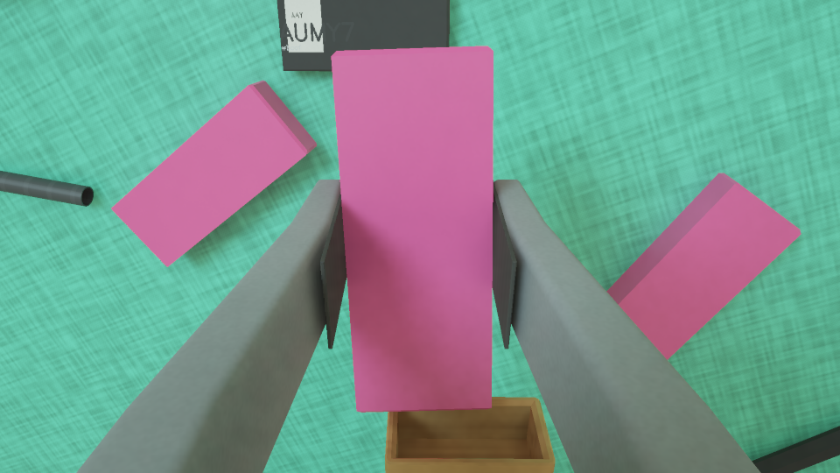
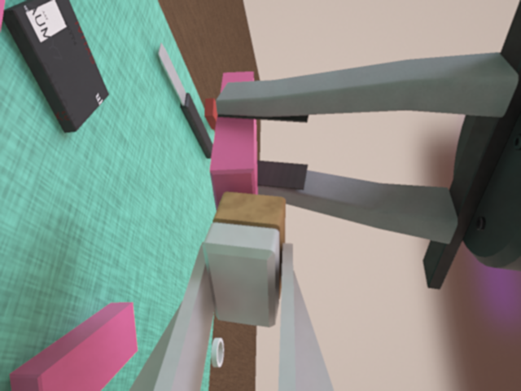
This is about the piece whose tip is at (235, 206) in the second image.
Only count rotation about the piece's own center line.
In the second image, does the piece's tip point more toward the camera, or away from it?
Toward
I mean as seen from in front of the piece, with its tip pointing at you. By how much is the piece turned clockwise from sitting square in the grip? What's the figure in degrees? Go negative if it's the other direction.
0
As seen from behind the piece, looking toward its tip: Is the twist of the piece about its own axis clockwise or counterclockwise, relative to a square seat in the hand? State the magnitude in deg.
0 degrees
